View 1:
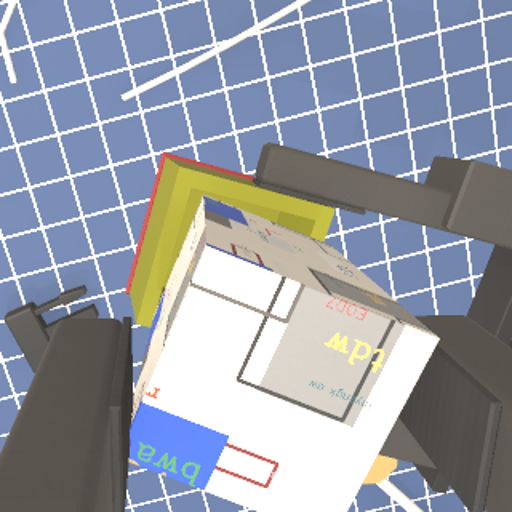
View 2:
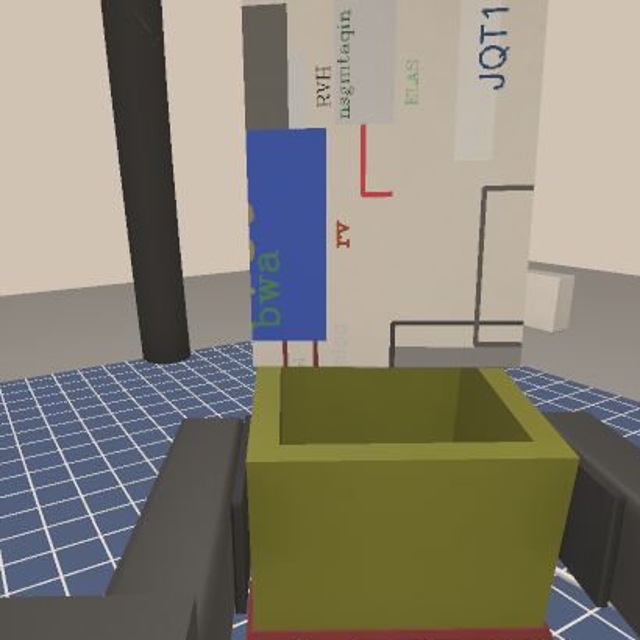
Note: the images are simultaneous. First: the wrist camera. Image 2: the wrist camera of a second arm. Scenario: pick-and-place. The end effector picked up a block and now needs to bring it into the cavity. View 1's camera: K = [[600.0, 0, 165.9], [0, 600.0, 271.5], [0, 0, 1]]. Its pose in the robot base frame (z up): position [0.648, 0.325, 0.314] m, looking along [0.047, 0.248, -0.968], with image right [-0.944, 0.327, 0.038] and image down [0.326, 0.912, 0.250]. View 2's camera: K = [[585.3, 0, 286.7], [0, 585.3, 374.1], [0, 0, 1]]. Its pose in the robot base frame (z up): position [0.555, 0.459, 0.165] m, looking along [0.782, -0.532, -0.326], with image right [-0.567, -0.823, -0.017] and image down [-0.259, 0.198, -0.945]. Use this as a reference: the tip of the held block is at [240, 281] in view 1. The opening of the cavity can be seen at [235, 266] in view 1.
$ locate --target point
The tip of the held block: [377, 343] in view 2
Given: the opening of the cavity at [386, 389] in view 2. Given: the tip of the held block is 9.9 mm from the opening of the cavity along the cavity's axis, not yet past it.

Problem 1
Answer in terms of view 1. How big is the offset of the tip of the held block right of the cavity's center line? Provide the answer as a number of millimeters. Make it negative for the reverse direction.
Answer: -0.6
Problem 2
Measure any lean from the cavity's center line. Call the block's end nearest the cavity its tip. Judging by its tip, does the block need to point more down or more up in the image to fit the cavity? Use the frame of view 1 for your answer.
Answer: up
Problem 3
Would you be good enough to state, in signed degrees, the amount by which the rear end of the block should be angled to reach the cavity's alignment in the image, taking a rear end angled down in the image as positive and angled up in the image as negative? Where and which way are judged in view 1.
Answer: +2°
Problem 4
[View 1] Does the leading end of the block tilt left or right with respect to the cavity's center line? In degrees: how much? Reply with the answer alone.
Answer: right, 10 deg
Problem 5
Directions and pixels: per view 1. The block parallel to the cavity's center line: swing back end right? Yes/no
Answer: yes
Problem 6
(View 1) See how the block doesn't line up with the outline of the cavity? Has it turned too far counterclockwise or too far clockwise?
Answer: clockwise
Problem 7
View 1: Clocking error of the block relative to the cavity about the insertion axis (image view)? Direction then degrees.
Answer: CW 6 deg
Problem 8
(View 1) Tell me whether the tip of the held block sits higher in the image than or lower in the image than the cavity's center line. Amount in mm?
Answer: lower, 2.2 mm
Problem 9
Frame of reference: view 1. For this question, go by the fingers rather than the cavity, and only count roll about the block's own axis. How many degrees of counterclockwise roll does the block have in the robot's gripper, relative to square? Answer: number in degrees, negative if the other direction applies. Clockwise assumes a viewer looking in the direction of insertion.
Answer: -22
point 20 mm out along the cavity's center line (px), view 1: [250, 284]
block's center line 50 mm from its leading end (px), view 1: [254, 333]
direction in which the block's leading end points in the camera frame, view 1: [0.05, -0.23, 0.97]
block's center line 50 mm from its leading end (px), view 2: [382, 62]
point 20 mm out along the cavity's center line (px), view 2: [392, 293]
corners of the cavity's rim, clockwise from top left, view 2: [281, 351], [463, 349], [534, 441], [279, 444]
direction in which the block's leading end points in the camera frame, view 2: [0.02, 0.97, 0.23]
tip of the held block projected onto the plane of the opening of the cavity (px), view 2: [375, 389]
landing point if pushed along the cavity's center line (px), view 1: [233, 273]
